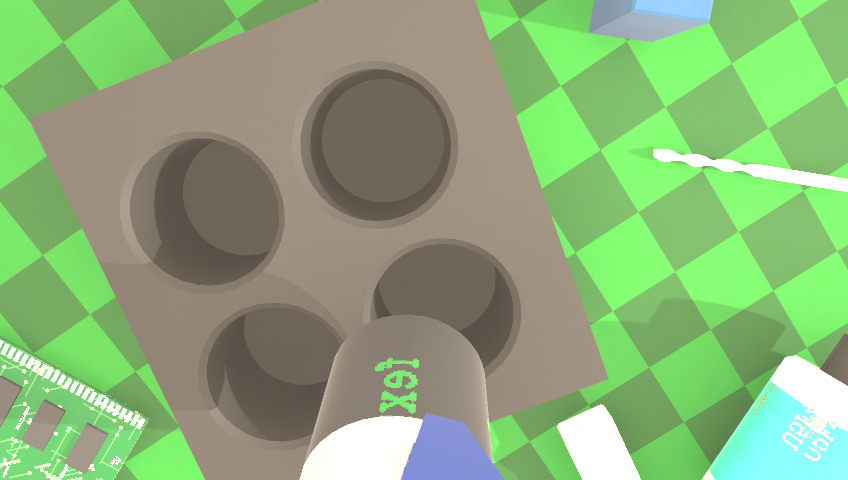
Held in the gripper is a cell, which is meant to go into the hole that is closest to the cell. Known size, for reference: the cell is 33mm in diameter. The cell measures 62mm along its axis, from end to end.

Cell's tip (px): x=408, y=380
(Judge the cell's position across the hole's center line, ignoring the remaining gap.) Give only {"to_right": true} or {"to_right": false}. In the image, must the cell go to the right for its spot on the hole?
{"to_right": true}
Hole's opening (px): x=442, y=316
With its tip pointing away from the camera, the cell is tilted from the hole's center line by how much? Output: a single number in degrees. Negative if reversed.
-12
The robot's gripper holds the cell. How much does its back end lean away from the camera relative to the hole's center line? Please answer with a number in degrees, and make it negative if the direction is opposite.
12
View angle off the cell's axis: 35 degrees
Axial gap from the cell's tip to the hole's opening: 0.012 m
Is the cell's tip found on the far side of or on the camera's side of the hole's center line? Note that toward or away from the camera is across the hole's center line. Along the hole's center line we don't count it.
Far side
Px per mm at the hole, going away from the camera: 4.2
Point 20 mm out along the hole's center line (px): x=446, y=345
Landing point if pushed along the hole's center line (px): x=408, y=359
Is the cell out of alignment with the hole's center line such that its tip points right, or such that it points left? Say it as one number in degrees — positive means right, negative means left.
3
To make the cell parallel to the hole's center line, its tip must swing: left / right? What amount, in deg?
3 degrees left
